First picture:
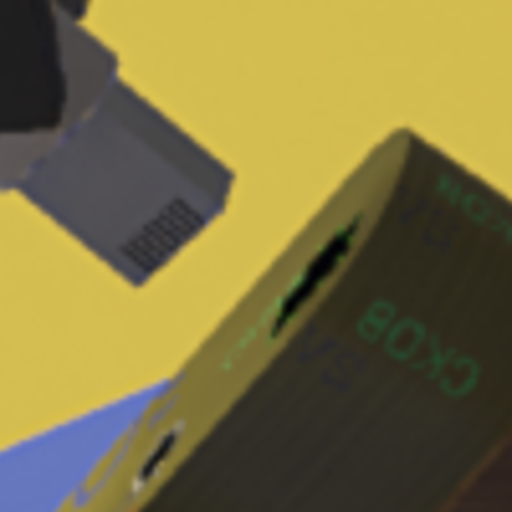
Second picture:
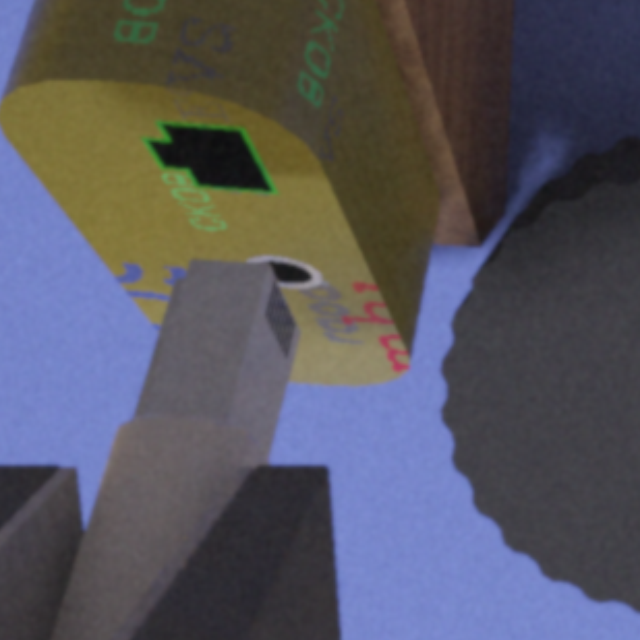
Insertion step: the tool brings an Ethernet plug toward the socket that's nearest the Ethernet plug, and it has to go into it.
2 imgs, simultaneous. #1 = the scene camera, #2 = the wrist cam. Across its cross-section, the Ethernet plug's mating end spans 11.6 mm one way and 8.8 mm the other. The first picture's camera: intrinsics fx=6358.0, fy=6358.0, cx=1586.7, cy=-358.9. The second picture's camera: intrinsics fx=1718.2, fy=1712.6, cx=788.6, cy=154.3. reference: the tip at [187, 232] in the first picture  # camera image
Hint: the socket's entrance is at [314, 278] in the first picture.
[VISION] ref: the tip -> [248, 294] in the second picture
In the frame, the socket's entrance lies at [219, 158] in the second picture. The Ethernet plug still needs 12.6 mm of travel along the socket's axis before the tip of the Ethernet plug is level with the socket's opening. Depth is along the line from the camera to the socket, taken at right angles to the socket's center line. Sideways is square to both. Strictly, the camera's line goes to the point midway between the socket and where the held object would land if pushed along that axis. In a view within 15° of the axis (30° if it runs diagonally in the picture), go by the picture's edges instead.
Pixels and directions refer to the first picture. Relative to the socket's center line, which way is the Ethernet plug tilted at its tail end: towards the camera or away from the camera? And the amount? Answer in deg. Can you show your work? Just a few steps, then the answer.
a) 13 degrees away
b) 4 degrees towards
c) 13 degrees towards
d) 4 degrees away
If it were straight, the Ethernet plug would be seen about 81° from end-on
It's seen about 77° from end-on
Its tail end leans 81 - 77 = 4° towards the camera, so its tip points away from the camera
=> b

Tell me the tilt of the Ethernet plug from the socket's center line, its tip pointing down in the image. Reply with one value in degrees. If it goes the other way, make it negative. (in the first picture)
+5

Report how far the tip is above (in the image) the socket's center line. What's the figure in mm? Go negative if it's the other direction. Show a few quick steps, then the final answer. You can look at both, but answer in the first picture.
Tip at [187, 232], socket at [314, 278]
Gap along the axis ≈ 12.6 mm
Pushed straight in, it lands at [303, 310]
Its miss has a component of 33.2 px down in the image
Scale that way ≈ 11.25 px/mm
Offset = 33.2 / 11.25 = 3.0 mm
=> -3.0

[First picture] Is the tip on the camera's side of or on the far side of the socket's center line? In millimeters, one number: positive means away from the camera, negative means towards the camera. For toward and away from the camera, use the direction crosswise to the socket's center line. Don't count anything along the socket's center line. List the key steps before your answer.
The first picture: tip at [187, 232], socket at [314, 278]
The second picture: tip at [248, 294], socket at [219, 158]
Let g be the gap along the axis, d the offset away from the first picture's camera, and s the offset downward in the first picture
s ≈ 2.9 mm
In the first picture it looks 11.6 mm out along the axis: 0.98 g + 0.18 d = 11.6
In the second picture it looks 5.1 mm across the axis (right is positive): -0.62 d + 0.78 s = 5.1
Solving: g = 12.7 mm, d = -4.6 mm
=> -4.6
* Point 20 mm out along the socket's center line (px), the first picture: [132, 155]
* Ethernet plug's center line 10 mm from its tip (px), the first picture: [103, 162]
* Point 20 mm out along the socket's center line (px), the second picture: [163, 369]
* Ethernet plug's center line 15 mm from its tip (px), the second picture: [203, 455]
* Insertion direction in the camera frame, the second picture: [0.07, -0.88, 0.47]
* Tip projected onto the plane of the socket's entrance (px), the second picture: [279, 164]

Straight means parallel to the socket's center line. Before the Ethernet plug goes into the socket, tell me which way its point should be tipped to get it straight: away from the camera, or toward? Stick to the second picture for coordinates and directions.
Toward

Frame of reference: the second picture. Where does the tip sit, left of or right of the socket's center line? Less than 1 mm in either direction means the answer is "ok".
Right

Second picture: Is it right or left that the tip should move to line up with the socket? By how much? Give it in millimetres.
5.1 mm left
